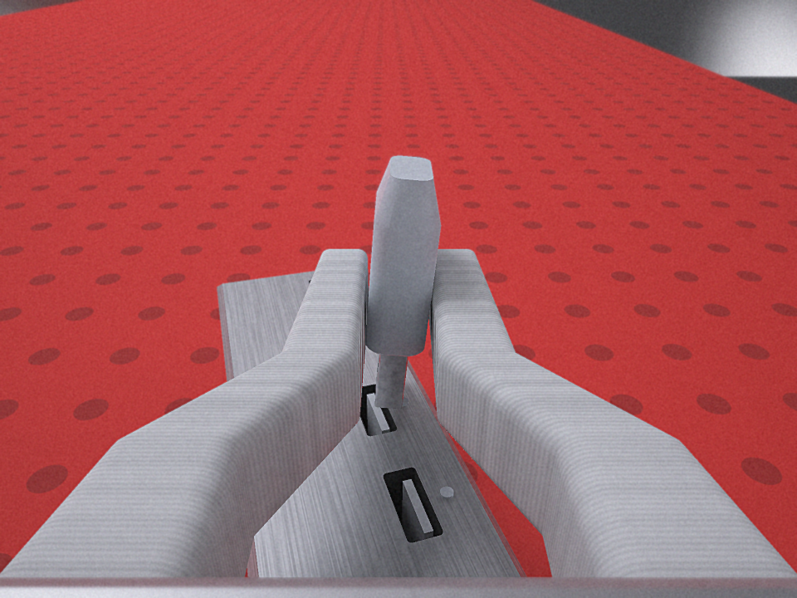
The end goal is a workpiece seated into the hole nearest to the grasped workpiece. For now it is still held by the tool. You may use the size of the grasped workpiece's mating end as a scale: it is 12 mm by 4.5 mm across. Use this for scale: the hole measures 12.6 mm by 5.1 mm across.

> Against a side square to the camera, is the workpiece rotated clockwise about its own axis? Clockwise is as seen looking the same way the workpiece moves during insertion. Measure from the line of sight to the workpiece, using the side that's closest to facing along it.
no
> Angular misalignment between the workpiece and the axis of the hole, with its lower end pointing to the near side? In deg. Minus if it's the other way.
1
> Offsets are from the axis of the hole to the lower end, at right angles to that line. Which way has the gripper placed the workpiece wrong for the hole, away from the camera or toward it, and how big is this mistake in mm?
Away from the camera, 2.5 mm.
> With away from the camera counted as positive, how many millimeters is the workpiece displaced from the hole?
2.5 mm
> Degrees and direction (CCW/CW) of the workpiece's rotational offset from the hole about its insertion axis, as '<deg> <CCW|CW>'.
18 CW
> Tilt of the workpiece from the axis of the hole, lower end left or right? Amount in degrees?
5° left
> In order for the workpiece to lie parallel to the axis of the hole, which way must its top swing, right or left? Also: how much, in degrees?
5° left
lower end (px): (388, 386)
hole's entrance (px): (372, 408)
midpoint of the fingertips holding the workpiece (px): (398, 283)
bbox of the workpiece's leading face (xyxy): [374, 365, 402, 410]
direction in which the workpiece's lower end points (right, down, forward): [-0.09, 0.87, 0.49]
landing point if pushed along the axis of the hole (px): (388, 398)
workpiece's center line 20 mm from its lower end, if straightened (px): (388, 285)
